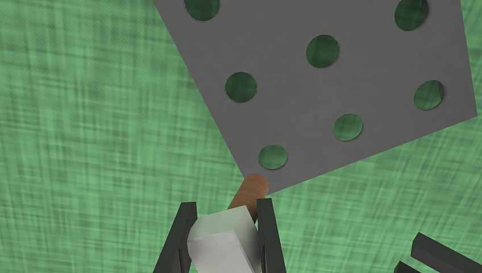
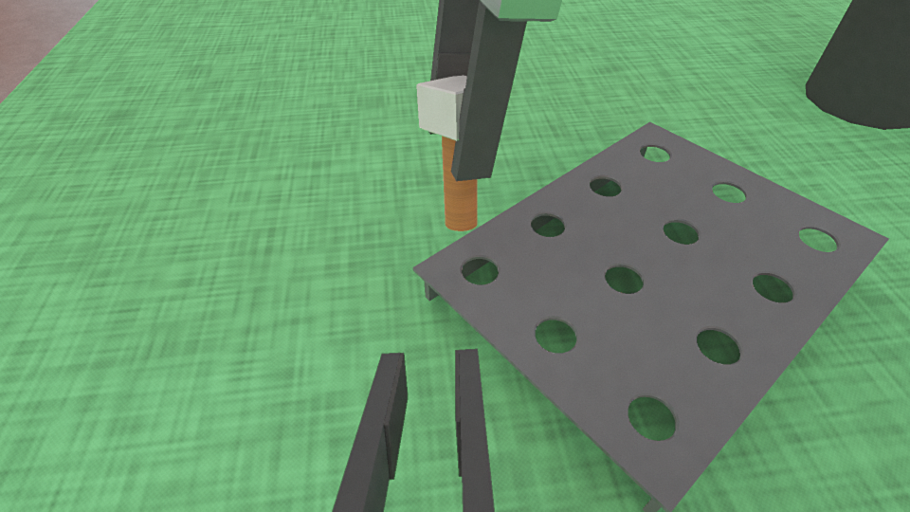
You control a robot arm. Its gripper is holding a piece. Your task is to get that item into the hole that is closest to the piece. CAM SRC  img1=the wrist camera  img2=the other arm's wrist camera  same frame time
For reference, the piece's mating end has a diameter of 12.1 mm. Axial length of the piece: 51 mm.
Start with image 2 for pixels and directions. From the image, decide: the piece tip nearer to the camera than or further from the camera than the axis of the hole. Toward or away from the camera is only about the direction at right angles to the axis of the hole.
further
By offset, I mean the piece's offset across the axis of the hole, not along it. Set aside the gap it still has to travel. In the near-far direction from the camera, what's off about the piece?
It's too far from the camera.
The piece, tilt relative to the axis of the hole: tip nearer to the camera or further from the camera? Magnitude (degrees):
16 degrees nearer
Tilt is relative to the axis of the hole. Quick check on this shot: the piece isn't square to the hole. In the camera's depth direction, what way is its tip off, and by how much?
Toward the camera, 16°
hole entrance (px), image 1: (273, 158)
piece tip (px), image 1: (255, 185)
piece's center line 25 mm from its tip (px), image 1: (241, 216)
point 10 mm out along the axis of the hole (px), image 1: (275, 167)
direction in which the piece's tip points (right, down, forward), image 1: [0.26, -0.34, 0.90]
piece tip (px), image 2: (461, 223)
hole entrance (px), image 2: (480, 269)
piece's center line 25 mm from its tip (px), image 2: (459, 159)
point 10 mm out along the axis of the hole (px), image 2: (481, 252)
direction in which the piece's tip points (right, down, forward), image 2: [0.03, 0.85, 0.52]
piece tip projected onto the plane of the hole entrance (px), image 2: (461, 255)
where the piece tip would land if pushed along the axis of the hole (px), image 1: (254, 166)
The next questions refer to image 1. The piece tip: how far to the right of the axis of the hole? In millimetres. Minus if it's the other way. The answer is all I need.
-10.0
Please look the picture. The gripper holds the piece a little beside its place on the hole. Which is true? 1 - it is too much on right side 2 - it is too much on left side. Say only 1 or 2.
2
